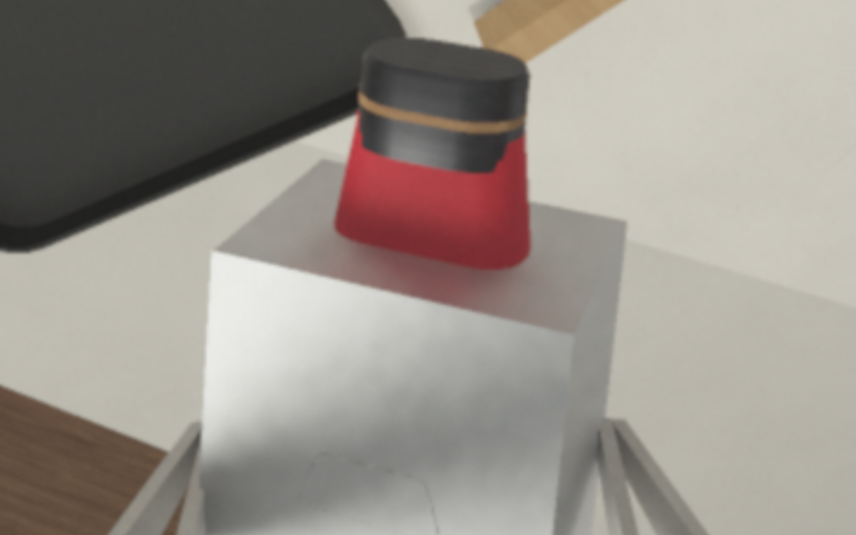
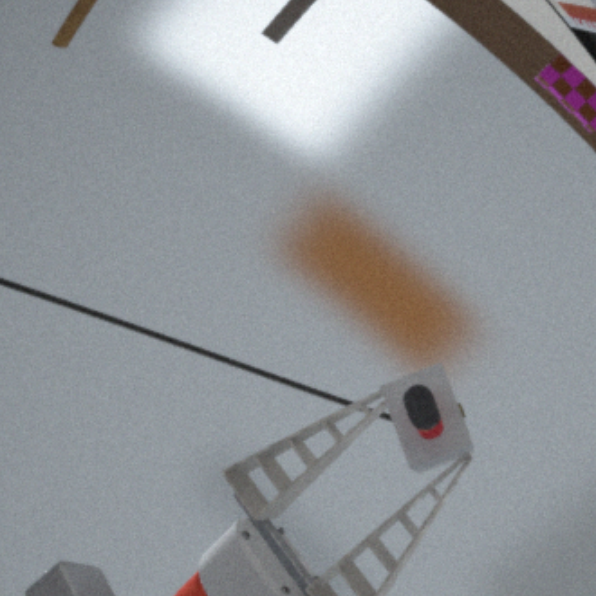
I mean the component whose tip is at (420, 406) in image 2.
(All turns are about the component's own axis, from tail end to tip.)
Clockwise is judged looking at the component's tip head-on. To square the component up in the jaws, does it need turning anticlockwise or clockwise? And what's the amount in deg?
Anticlockwise, 19°
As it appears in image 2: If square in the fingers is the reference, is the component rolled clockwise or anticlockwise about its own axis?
Clockwise
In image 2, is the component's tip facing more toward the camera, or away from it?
Toward
